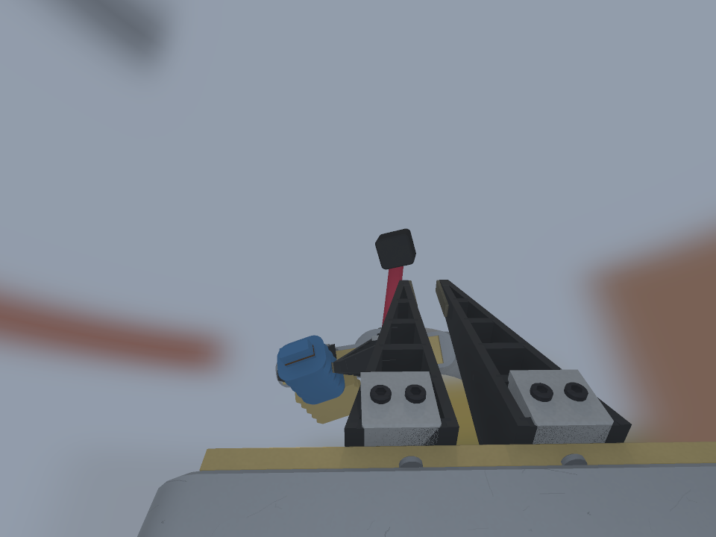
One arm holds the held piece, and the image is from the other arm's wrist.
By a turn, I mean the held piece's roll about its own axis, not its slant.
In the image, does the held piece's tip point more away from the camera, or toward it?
Toward

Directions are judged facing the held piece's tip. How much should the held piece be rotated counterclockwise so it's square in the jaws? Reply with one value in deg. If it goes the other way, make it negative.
-13

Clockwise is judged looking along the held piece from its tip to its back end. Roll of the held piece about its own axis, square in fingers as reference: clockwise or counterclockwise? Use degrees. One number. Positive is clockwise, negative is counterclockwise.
-13

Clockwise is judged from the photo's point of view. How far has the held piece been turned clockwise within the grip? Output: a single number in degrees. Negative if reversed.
-13

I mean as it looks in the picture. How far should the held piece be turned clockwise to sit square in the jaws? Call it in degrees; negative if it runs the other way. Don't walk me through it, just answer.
+13
